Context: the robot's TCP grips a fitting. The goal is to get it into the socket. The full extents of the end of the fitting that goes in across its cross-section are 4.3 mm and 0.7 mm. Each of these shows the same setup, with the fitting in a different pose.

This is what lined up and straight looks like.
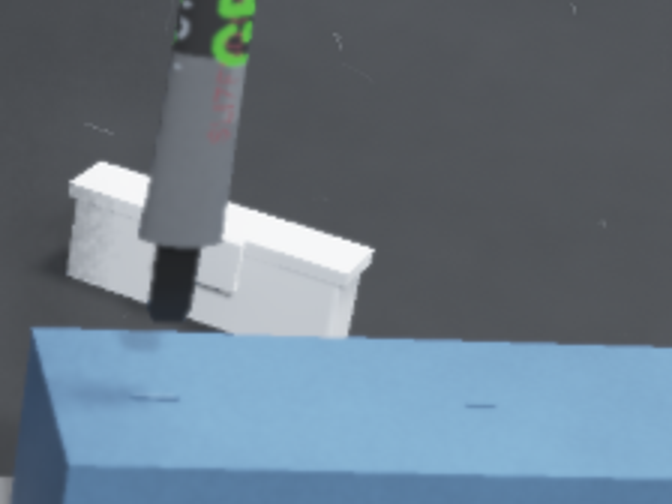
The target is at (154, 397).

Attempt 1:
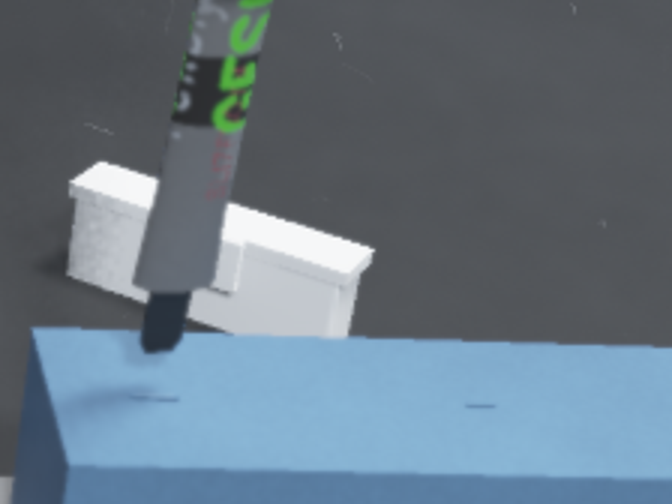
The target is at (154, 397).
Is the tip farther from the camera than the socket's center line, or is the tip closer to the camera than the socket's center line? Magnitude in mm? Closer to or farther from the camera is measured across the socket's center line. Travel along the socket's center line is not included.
farther, 1.6 mm

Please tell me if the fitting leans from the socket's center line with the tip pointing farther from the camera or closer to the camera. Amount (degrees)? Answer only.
farther, 11 deg

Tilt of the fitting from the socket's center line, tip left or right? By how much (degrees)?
left, 2 deg
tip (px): (158, 351)

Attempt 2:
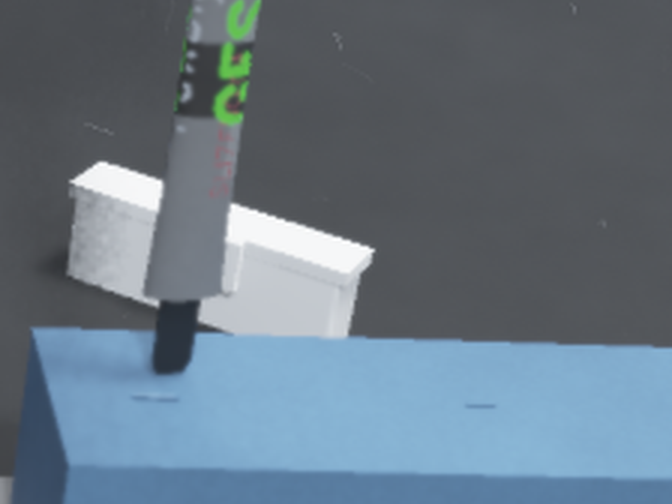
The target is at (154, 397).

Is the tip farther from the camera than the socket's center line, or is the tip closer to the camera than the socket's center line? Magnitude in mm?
farther, 4.3 mm

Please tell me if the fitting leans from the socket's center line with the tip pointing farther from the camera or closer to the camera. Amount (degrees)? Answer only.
closer, 2 deg

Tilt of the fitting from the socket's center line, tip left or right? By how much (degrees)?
right, 1 deg
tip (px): (169, 373)

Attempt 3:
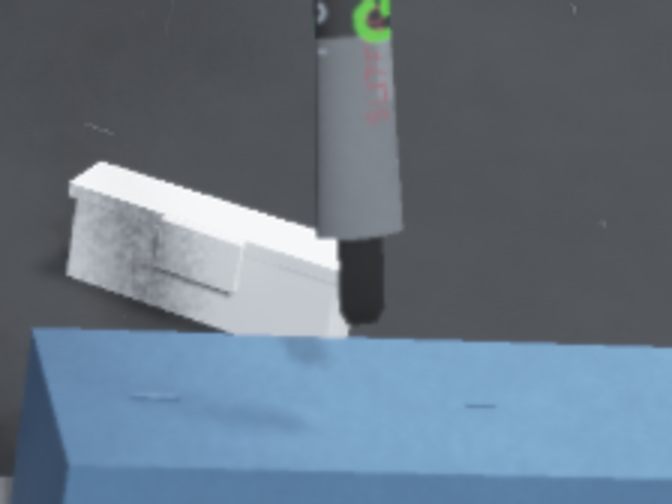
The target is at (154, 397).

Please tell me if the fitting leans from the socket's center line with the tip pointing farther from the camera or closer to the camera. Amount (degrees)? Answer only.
closer, 8 deg

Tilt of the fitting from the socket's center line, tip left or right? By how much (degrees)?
right, 12 deg
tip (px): (362, 323)

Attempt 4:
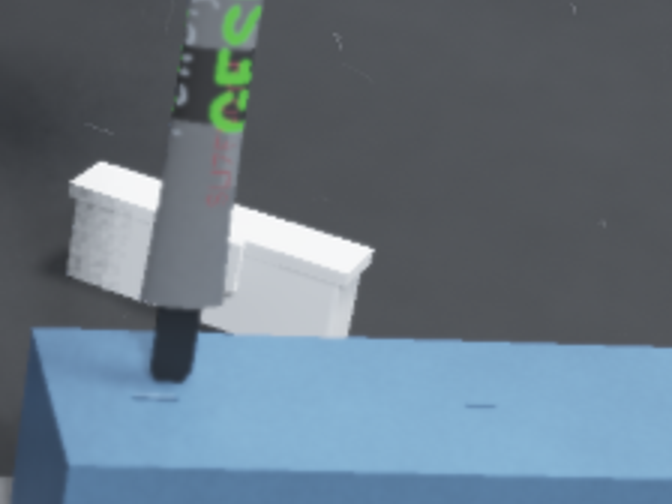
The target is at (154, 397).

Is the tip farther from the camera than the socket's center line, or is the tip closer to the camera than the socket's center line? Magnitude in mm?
farther, 3.1 mm

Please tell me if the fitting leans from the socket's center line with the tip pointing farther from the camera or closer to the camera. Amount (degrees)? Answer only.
closer, 4 deg

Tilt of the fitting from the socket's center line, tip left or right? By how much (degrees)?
right, 1 deg
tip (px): (169, 382)

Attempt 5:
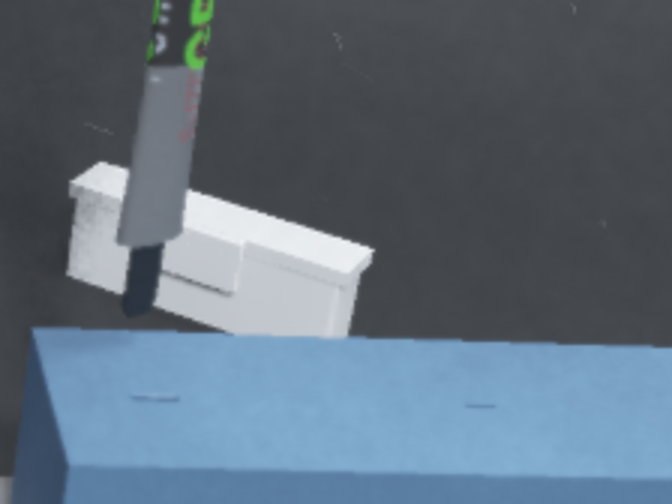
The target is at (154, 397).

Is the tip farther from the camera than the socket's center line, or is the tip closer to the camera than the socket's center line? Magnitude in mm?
farther, 9.6 mm

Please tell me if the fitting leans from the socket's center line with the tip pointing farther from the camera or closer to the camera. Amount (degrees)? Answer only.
0 deg

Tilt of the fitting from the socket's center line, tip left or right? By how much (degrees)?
0 deg
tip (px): (137, 314)

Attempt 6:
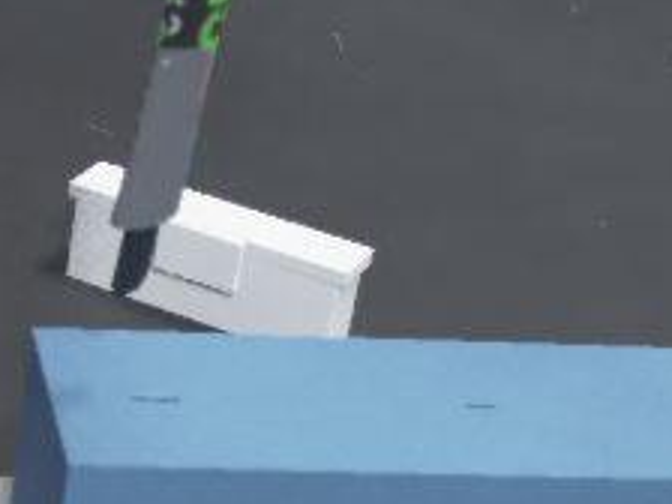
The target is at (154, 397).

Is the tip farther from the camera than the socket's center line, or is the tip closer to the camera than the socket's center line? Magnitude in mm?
closer, 1.1 mm

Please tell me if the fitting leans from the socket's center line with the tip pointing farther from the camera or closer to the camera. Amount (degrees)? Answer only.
farther, 8 deg

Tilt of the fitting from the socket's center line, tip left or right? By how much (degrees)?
left, 4 deg
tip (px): (126, 292)

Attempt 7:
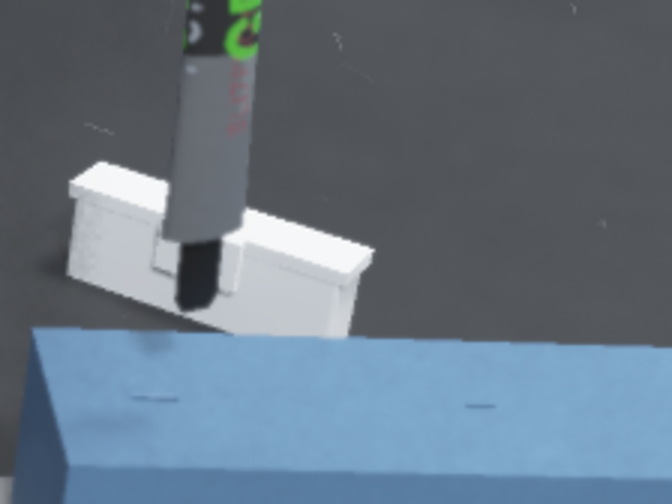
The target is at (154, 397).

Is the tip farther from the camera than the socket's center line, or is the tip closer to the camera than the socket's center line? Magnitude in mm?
closer, 3.3 mm

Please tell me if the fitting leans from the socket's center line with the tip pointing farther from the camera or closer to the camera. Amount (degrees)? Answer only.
farther, 8 deg

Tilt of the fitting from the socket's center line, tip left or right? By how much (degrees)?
right, 3 deg
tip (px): (194, 309)
